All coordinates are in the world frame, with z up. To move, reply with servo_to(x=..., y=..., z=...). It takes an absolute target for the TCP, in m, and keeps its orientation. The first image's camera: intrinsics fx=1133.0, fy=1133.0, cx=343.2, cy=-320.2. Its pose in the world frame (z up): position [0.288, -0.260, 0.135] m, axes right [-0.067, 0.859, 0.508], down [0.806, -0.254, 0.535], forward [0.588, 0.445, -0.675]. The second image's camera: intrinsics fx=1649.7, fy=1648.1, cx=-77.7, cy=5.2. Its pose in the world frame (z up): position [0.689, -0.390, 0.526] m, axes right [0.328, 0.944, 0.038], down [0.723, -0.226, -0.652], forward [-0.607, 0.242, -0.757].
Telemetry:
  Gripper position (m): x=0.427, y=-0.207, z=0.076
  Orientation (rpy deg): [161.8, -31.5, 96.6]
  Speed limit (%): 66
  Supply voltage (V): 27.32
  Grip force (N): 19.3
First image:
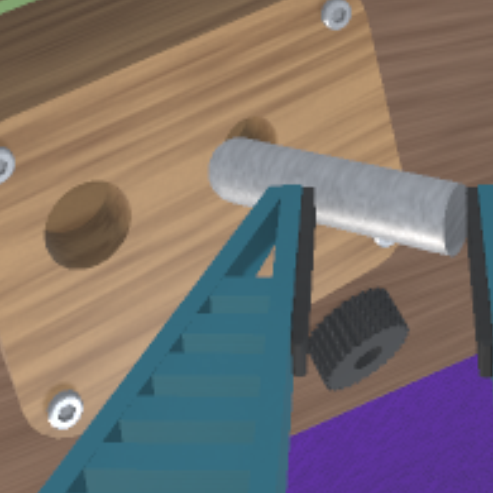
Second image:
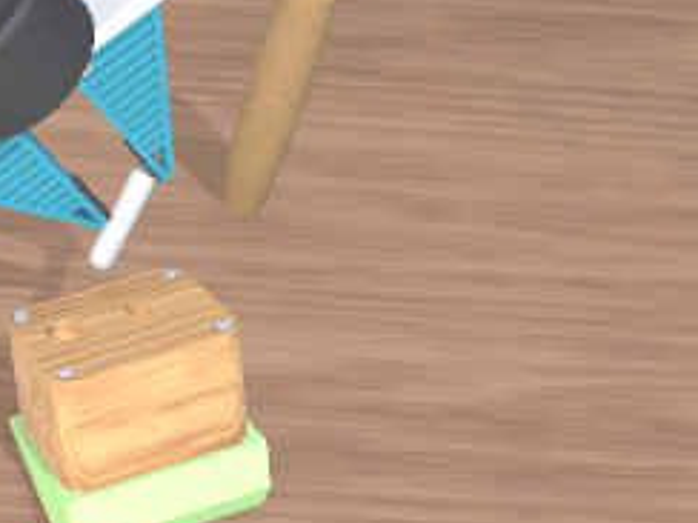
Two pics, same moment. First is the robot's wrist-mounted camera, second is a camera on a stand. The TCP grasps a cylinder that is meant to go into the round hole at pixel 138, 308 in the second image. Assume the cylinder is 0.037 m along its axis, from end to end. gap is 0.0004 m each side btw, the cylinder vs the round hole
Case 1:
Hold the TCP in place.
servo_to(x=0.427, y=-0.207, z=0.076)
